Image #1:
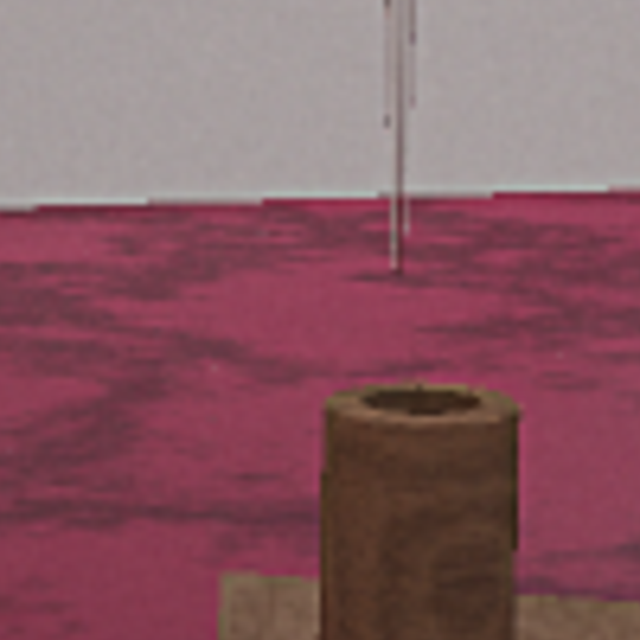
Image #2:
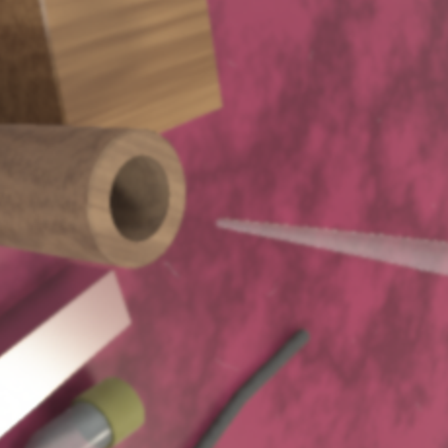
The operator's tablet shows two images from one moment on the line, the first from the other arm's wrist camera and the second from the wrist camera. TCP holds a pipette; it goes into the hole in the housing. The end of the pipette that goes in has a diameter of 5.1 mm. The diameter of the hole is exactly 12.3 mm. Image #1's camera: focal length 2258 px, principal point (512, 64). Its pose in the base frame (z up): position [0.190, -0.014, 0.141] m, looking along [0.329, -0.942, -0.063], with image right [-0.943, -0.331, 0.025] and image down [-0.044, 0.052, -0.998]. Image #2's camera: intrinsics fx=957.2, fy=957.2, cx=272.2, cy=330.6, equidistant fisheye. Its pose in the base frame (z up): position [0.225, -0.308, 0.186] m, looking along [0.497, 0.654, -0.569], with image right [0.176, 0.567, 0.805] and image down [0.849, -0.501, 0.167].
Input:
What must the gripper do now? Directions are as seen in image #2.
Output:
It's lined up and straight, so slide it straight in.
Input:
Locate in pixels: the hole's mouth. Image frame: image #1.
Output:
(422, 401)
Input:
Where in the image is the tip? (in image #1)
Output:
(397, 270)
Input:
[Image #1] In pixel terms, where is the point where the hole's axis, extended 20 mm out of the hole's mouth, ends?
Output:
(426, 202)
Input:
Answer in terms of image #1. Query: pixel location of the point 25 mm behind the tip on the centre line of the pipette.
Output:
(400, 19)
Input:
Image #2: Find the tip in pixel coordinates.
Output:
(219, 222)
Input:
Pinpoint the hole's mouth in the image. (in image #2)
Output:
(140, 198)
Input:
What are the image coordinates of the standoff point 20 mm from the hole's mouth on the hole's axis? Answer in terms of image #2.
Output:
(253, 211)
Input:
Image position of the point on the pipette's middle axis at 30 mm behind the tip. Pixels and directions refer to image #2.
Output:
(419, 253)
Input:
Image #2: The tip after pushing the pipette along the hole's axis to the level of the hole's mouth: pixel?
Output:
(148, 213)
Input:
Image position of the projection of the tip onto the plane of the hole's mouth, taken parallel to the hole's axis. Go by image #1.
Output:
(394, 400)
